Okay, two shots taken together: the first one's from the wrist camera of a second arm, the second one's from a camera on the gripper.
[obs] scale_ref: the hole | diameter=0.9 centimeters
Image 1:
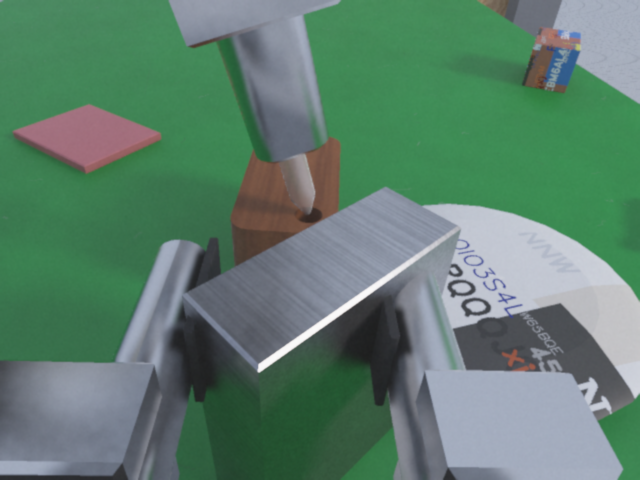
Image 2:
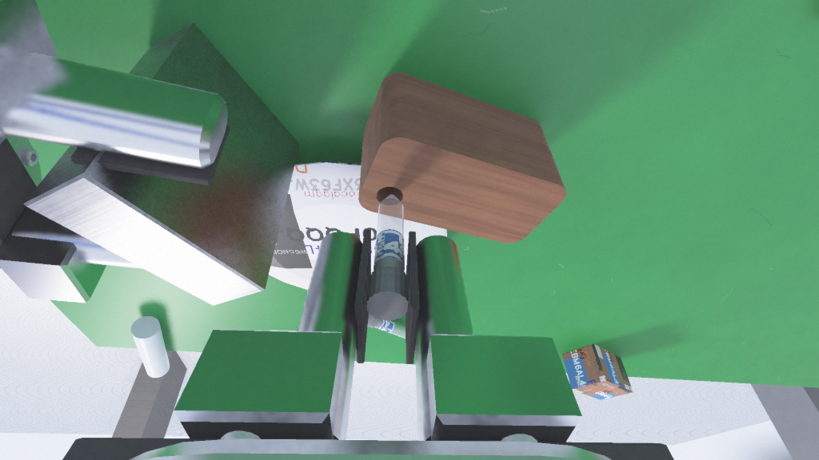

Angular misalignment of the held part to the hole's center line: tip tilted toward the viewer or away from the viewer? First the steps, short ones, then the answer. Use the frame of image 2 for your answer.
Tip at [391, 196]
30 mm back along its center line: [389, 254]
If it were straight, that would be at [391, 273]
The difference has a component of 15.4 px toward the viewer
At about 1.98 px/mm, that's 15.4 / 1.98 = 7.8 mm
Its tail end leans asin(7.8 / 30) = 15° that way, so its tip points away from the viewer
So: Away

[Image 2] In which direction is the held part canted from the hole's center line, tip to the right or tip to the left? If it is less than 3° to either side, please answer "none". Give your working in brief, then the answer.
Tip at [391, 196]
30 mm back along its center line: [389, 254]
If it were straight, that would be at [391, 273]
The difference has a component of 1.8 px to the left
At about 3.59 px/mm, that's 1.8 / 3.59 = 0.5 mm
Its tail end leans asin(0.5 / 30) = 1° that way, so its tip points to the right
So: none
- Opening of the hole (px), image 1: [308, 214]
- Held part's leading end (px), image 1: [307, 212]
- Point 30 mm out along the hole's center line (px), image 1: [311, 127]
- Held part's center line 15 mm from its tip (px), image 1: [296, 175]
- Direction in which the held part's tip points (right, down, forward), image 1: [0.20, 0.71, 0.68]
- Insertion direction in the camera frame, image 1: [-0.05, 0.78, 0.62]
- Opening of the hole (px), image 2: [389, 196]
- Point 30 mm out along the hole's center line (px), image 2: [388, 272]
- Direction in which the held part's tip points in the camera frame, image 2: [-0.02, -0.59, 0.80]
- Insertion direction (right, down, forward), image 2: [-0.02, -0.78, 0.62]
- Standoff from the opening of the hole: 0.4 mm
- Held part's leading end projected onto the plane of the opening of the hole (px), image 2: [391, 195]
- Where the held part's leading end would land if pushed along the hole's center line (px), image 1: [307, 213]
